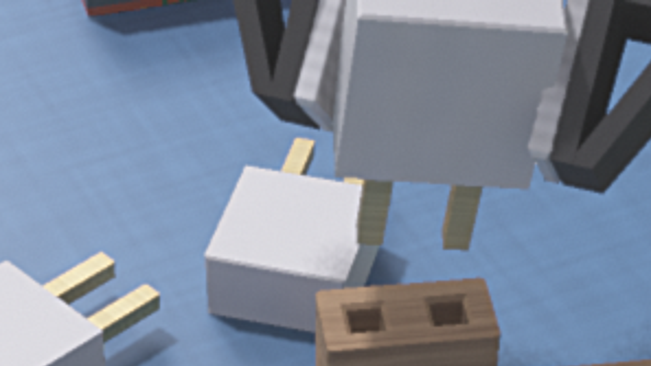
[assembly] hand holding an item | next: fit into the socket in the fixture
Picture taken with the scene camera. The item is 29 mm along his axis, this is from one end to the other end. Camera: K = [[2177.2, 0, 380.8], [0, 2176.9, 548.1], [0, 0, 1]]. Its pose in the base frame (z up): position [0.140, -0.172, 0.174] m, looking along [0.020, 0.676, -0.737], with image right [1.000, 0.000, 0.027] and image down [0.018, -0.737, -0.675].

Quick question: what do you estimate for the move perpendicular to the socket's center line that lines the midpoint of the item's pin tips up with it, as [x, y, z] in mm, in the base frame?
[-0.1, 0.4, 0.0]
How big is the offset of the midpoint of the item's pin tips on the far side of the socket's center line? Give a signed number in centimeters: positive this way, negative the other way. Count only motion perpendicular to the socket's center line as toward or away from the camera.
-0.04
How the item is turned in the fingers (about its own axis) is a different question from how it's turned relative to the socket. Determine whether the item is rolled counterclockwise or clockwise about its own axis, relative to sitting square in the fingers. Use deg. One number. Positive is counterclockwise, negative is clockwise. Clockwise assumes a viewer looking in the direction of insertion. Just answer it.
21.1
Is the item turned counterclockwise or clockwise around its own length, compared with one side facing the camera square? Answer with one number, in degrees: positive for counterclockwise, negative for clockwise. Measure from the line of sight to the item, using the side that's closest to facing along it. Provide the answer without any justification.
10.6
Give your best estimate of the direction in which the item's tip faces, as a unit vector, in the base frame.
[-0.10, 0.11, -0.99]
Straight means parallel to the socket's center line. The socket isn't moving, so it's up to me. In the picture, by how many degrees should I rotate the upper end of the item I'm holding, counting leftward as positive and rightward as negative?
5.8°
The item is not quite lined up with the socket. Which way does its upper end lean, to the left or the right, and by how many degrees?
To the right, 5.8°
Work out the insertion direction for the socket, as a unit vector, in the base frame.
[0.00, 0.00, -1.00]
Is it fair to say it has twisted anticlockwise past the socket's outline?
No
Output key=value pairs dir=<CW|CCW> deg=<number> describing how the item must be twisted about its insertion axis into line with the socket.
dir=CCW deg=6.2
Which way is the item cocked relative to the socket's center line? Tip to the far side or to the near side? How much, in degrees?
far side, 6.0°
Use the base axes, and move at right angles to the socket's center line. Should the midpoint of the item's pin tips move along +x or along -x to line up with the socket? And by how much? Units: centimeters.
-x, 0.01 cm
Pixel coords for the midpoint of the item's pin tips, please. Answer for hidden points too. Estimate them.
(412, 238)
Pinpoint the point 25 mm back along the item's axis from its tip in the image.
(452, 26)
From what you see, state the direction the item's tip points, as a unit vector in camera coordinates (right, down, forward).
[-0.12, 0.59, 0.80]
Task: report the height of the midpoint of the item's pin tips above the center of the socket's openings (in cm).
0.95 cm
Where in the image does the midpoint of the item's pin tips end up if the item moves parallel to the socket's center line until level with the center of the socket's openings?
(408, 316)
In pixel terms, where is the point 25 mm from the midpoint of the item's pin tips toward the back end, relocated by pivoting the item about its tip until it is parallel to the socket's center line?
(423, 4)
